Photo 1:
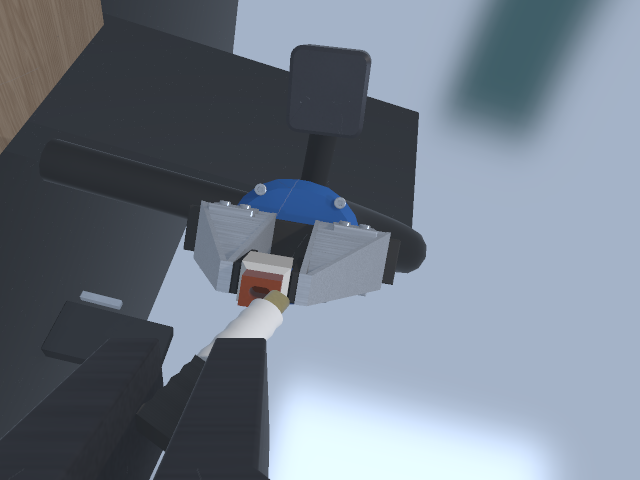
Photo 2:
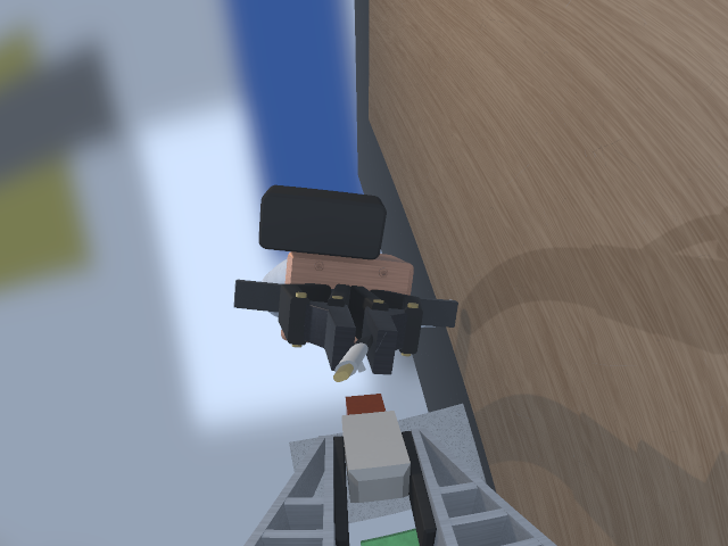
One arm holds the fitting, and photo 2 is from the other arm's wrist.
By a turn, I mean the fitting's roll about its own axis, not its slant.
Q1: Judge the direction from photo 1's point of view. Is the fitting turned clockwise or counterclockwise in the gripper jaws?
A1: Clockwise

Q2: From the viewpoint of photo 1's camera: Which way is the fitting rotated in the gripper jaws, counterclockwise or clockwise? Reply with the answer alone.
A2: Clockwise

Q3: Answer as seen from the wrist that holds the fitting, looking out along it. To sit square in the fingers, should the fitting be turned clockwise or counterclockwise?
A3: Counterclockwise

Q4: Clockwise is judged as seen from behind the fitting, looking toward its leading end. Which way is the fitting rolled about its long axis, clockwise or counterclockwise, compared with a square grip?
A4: Clockwise
